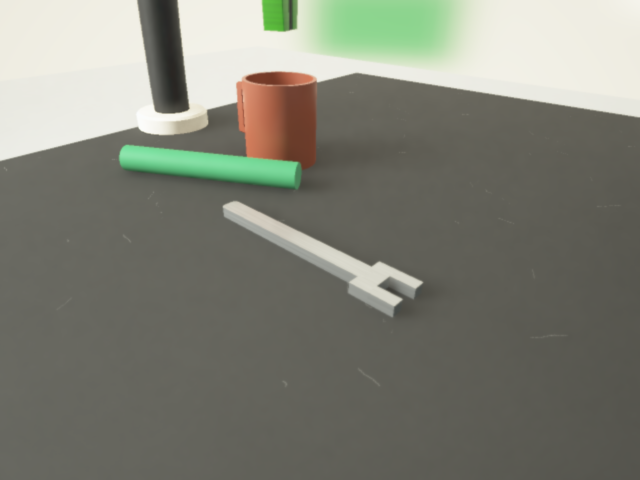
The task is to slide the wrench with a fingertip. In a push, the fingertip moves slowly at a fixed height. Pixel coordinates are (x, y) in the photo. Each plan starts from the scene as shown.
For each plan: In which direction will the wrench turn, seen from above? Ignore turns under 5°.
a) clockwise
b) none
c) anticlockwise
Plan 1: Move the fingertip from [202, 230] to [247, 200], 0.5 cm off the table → a
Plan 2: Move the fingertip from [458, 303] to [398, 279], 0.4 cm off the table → b
